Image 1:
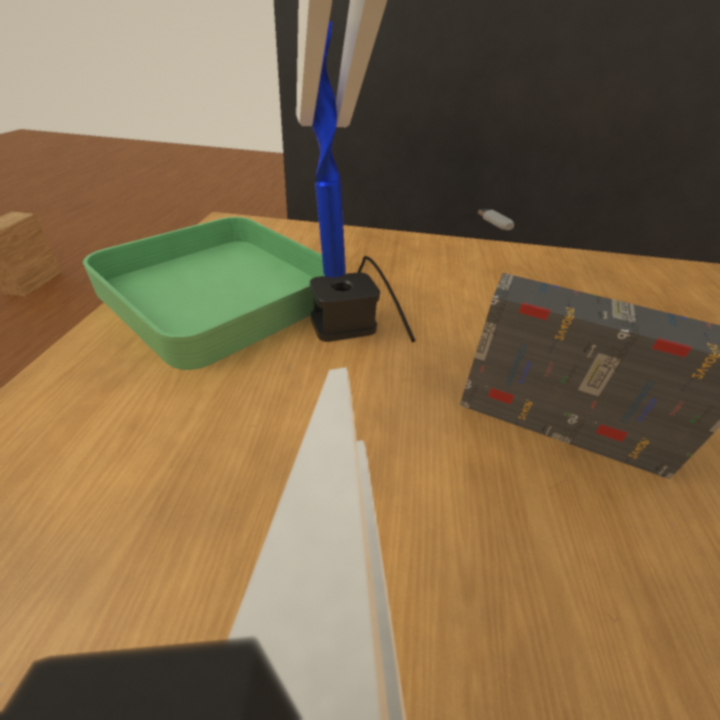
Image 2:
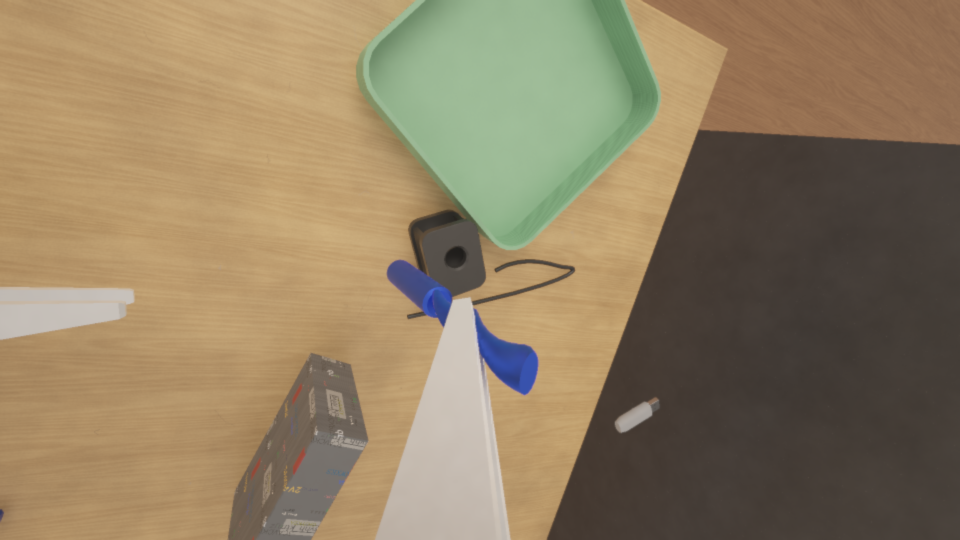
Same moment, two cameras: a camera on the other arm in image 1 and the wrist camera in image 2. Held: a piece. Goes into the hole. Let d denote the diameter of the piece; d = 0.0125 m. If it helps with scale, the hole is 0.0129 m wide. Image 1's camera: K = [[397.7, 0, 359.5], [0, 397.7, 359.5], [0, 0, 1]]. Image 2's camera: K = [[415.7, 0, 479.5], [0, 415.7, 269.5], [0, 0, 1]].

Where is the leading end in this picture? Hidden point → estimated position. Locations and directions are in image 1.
x=334, y=274
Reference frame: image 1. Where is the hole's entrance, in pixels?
x=341, y=285
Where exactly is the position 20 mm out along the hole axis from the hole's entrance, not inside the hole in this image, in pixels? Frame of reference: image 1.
x=342, y=257
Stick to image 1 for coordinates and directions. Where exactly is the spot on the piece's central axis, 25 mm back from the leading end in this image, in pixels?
x=331, y=228
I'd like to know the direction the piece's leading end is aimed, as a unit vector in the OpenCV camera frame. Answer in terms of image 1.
[0.03, 0.83, 0.56]
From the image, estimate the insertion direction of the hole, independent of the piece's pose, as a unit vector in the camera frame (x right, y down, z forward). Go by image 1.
[-0.05, 0.77, 0.64]
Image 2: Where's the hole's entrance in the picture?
x=456, y=258
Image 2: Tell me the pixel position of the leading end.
x=398, y=271
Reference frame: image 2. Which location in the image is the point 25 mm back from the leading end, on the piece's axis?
x=417, y=286
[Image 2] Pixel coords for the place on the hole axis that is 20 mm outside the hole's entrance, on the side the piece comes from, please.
x=469, y=270
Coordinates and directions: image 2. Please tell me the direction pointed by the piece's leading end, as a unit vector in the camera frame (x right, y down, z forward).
[-0.49, -0.25, 0.84]
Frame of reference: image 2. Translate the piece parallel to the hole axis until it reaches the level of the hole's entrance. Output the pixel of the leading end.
x=386, y=253
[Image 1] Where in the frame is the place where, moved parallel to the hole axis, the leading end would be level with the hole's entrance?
x=334, y=319
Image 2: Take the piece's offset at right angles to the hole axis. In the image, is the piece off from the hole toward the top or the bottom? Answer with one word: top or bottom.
top
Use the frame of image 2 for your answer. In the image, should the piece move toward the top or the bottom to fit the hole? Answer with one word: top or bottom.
bottom
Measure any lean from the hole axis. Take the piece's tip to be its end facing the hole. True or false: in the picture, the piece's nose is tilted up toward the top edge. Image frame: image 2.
False
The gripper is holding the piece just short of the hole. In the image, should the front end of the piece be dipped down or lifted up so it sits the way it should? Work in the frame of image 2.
up
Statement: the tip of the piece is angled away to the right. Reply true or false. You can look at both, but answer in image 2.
false
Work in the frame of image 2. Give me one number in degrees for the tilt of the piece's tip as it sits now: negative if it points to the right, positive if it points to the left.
+6.3°
